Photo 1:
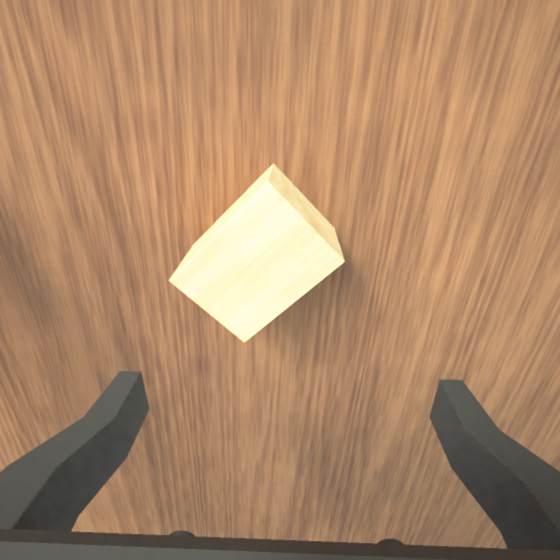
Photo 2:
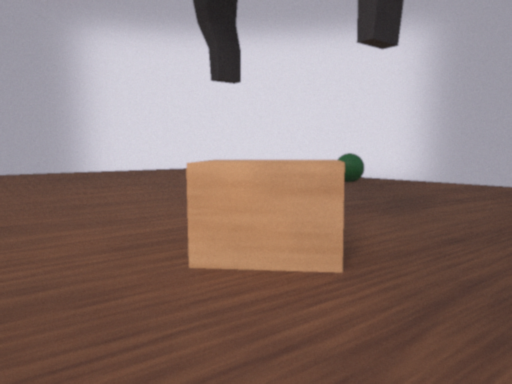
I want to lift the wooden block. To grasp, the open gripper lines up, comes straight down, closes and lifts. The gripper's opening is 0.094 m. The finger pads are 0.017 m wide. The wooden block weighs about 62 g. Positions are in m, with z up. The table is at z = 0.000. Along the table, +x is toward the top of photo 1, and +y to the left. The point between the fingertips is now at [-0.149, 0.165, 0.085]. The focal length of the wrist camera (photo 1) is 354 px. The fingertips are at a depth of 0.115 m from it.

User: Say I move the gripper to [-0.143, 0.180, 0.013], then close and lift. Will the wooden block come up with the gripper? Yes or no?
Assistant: No

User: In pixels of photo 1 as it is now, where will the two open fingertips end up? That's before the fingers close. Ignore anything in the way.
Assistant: [167, 276] and [354, 280]

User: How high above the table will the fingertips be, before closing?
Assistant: 0.013 m

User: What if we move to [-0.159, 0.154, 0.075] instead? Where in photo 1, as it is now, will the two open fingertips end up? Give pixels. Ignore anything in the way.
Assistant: [189, 393] and [447, 401]

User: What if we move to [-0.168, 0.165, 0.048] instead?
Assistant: [183, 364] and [395, 369]

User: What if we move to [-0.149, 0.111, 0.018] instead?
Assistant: [302, 294] and [496, 298]

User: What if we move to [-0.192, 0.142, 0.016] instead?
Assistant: [244, 359] and [415, 363]

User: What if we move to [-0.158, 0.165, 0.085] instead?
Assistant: [150, 411] and [428, 419]

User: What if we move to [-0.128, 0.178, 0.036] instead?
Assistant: [148, 269] and [370, 273]

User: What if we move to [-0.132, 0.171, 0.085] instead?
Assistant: [117, 351] and [424, 358]

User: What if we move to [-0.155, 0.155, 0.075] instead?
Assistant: [183, 386] and [447, 393]
